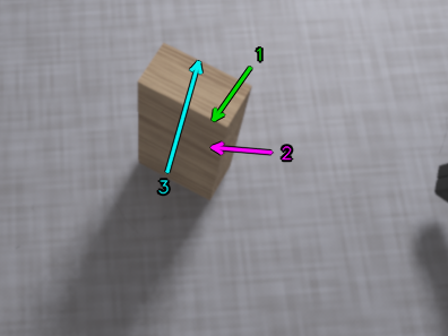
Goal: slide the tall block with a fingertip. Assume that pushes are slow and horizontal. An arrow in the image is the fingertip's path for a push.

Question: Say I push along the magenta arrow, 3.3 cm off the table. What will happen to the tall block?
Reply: It slides along with almost no turn.
